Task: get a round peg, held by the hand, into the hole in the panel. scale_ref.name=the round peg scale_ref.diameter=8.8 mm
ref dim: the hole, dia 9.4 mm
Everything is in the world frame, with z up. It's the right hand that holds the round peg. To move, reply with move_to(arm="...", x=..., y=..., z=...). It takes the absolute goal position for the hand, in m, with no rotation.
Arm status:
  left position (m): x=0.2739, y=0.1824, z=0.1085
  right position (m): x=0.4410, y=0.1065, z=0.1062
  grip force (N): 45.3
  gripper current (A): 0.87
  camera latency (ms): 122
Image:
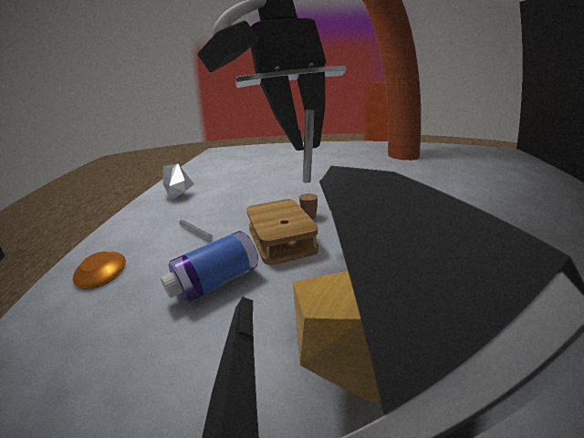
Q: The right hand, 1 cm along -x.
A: move_to(arm="right", x=0.4310, y=0.1065, z=0.1062)
